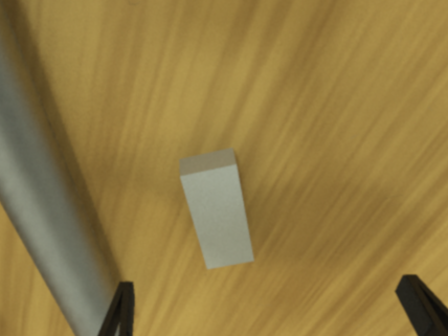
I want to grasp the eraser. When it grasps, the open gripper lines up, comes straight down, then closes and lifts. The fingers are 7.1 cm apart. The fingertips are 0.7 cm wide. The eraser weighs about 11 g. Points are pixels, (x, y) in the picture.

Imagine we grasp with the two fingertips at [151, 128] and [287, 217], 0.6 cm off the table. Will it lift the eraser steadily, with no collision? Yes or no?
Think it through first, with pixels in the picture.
Way in: clear.
The fingers overlap it by 0.6 cm from their tips.
They meet a corner or a slope.
That's too steep for friction to hold.
Answer: No
